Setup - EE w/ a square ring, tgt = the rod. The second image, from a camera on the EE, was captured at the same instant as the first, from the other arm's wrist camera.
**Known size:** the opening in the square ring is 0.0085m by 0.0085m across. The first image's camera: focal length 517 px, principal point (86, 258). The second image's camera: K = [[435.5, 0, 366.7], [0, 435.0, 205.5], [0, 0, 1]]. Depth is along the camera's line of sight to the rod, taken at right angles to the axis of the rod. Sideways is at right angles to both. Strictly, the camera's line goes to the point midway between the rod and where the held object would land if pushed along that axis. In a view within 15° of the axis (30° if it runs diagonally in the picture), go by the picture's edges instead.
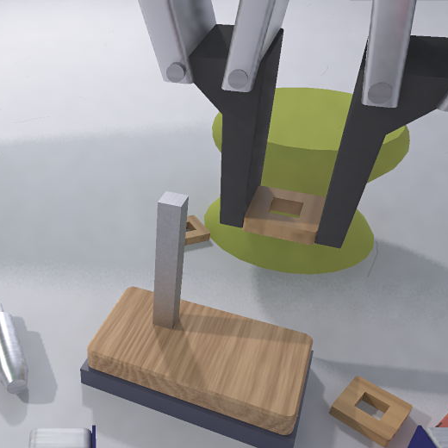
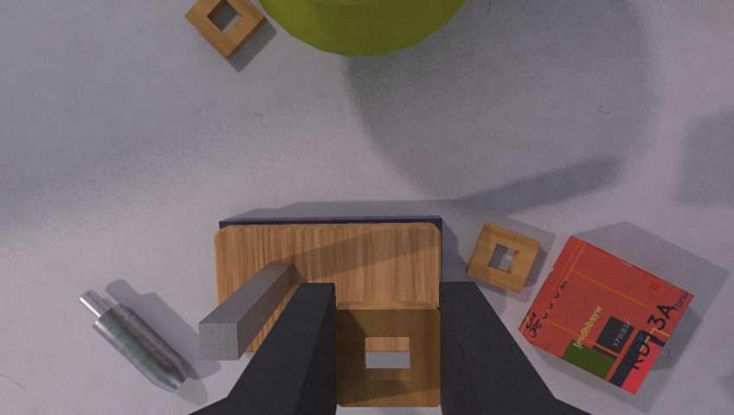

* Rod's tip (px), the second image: (218, 341)
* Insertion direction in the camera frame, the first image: [0.04, 0.81, 0.59]
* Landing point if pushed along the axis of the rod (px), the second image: (387, 346)
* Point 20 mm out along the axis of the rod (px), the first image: (177, 139)
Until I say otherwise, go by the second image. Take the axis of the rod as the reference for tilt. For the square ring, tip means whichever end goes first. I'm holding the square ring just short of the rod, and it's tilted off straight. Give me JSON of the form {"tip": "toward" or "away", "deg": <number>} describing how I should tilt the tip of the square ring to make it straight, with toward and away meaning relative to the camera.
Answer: {"tip": "away", "deg": 2}
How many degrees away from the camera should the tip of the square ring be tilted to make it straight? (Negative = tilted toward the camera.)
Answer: 2°
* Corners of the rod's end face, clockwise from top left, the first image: (165, 191), (188, 195), (181, 206), (157, 202)
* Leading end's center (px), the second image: (387, 347)
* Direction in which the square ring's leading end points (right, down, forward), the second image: [0.04, -0.14, 0.99]
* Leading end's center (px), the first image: (283, 220)
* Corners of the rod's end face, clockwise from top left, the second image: (198, 323), (236, 323), (238, 360), (200, 360)
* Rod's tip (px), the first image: (173, 198)
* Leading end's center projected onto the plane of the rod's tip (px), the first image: (282, 222)
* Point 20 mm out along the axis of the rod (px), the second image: (169, 394)
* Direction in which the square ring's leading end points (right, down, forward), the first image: [0.06, 0.79, 0.62]
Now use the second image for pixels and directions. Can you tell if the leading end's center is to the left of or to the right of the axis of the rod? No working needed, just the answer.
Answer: Right
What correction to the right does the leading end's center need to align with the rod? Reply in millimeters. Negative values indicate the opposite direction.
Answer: -31.1
